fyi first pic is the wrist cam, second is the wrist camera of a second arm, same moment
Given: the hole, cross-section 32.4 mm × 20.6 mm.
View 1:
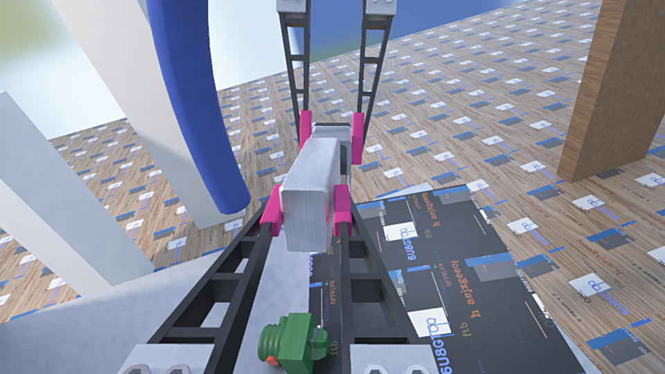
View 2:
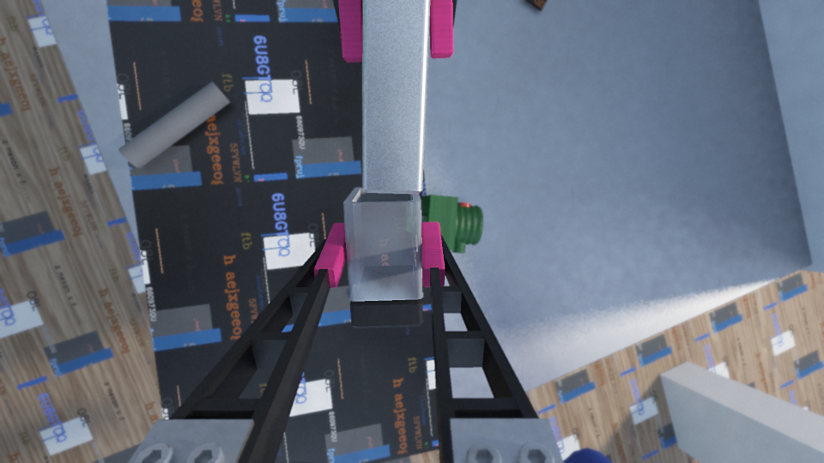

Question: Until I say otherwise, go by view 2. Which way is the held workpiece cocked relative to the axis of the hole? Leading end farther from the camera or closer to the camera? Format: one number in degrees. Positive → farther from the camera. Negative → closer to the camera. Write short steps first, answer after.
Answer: If it were straight, the held workpiece would be seen about 82° from end-on
It's seen about 82° from end-on
Its tail end leans 82 - 82 = 0°
So: 0
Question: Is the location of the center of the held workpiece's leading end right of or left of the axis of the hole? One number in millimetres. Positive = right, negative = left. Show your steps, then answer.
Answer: Leading end at [392, 186], hole at [384, 193]
Gap along the axis ≈ 3.4 mm
Pushed straight in, it lands at [393, 196]
Its miss has a component of 8.7 px right
Scale that way ≈ 2.74 px/mm
Offset = 8.7 / 2.74 = 3.2 mm
So: 3.2
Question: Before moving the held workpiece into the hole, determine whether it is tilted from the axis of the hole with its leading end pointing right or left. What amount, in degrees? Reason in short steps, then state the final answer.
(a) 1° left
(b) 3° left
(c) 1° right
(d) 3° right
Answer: Leading end at [392, 186]
50 mm back along its center line: [396, 32]
If it were straight, that would be at [387, 32]
The difference has a component of 8.6 px right
At about 3.11 px/mm, that's 8.6 / 3.11 = 2.8 mm
Its tail end leans asin(2.8 / 50) = 3° that way, so its leading end points left
So: b
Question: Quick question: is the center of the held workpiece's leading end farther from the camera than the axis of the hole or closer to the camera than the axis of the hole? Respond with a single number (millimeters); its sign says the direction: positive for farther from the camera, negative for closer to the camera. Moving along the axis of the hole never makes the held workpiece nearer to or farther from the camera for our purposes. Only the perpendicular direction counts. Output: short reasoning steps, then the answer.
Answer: View 2: leading end at [392, 186], hole at [384, 193]
View 1: leading end at [324, 162], hole at [330, 170]
Let g be the gap along the axis, d the offset away from view 2's camera, and s the offset to the right in view 2
s ≈ 3.2 mm
In view 2 it looks 2.3 mm out along the axis: 0.99 g + 0.16 d = 2.3
In view 1 it looks -4.2 mm out along the axis: 0.38 g + 0.91 d + 0.14 s = -4.2
Solving: g = 3.4 mm, d = -6.5 mm
So: -6.5
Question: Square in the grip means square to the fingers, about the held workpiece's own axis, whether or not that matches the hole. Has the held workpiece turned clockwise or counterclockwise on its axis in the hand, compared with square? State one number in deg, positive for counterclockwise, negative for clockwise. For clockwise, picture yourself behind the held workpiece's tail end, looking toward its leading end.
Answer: 1
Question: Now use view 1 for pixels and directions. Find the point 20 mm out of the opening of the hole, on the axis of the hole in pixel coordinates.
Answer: [328, 184]
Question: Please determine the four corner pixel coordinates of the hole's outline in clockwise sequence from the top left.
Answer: [312, 145], [347, 145], [346, 193], [314, 193]
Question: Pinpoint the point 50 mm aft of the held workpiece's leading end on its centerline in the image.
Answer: [311, 201]
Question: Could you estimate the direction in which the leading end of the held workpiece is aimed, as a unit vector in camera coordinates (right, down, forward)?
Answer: [0.09, -0.42, 0.90]
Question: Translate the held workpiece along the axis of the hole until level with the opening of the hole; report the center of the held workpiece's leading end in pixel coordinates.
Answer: [324, 160]
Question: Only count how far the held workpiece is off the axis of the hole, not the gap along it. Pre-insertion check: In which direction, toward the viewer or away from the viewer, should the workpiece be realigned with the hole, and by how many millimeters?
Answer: Away from the viewer, 5.9 mm
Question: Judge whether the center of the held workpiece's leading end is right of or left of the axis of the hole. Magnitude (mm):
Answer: left, 4.3 mm
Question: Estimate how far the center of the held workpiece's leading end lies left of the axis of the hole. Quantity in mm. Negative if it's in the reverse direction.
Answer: 4.3
